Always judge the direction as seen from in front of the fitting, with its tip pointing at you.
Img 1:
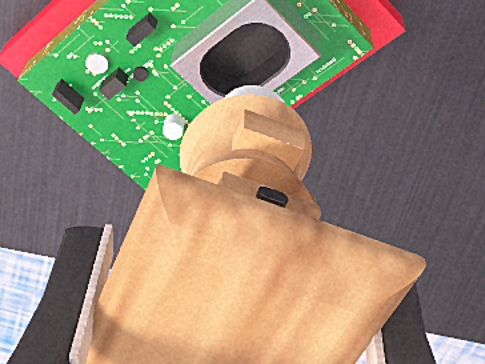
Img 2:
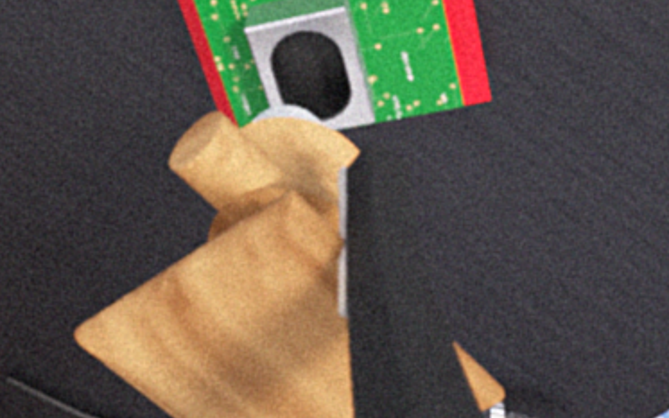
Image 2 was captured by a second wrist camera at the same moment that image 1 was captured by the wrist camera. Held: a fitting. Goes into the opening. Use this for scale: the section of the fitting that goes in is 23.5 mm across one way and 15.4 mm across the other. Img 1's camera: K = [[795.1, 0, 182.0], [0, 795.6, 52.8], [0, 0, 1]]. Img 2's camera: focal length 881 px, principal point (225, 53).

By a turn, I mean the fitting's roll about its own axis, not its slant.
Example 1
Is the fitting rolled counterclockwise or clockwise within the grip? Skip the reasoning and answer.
counterclockwise
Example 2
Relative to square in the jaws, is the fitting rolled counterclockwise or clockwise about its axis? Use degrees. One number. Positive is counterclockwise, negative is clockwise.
19
